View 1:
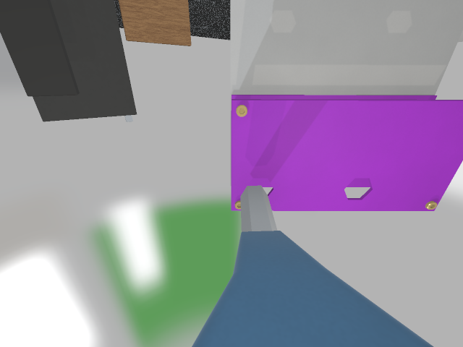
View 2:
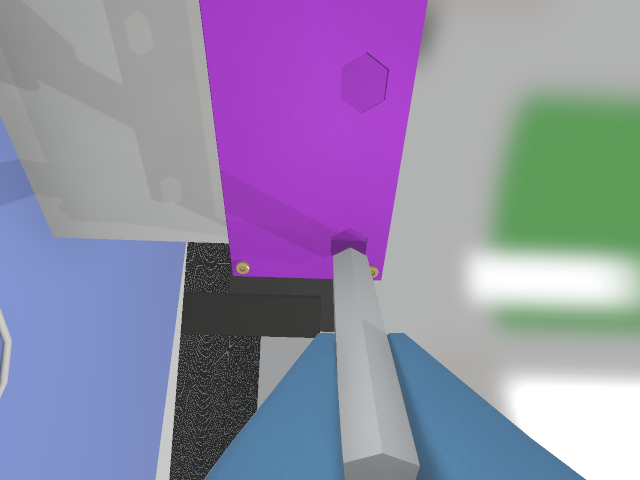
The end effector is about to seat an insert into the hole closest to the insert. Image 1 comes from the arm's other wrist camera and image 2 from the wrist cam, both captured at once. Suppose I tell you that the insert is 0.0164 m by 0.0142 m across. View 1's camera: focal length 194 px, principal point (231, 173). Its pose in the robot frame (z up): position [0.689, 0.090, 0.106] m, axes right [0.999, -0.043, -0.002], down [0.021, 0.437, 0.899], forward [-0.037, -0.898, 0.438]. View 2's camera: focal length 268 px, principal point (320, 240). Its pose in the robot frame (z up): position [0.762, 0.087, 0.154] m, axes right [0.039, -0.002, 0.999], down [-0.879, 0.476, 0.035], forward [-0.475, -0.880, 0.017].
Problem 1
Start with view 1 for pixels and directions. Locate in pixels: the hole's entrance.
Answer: (259, 189)

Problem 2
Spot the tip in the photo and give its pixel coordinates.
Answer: (254, 196)

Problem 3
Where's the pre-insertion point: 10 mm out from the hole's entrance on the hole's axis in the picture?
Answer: (261, 197)

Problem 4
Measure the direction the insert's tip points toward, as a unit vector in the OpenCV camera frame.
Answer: [0.03, -0.42, 0.91]

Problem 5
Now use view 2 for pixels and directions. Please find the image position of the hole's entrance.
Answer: (348, 246)

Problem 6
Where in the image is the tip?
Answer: (349, 264)

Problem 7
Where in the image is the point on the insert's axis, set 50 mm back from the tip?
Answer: (363, 366)

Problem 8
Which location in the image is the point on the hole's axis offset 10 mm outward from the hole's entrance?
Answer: (350, 257)

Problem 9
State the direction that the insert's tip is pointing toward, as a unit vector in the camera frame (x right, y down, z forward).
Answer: [0.03, -0.46, 0.89]

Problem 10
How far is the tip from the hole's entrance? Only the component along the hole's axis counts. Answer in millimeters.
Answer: 8.2 mm

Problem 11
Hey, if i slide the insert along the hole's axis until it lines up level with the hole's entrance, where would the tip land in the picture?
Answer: (347, 254)

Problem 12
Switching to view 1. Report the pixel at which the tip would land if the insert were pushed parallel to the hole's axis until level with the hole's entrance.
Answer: (252, 189)

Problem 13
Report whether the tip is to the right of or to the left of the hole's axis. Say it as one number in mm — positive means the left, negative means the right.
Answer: 4.1

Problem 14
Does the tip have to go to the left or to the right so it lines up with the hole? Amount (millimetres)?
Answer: right, 4.1 mm

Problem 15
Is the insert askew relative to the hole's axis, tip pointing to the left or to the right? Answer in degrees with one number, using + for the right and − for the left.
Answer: 1

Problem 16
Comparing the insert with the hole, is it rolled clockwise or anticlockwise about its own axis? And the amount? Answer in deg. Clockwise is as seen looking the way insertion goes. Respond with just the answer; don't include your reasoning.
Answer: anticlockwise, 2 deg
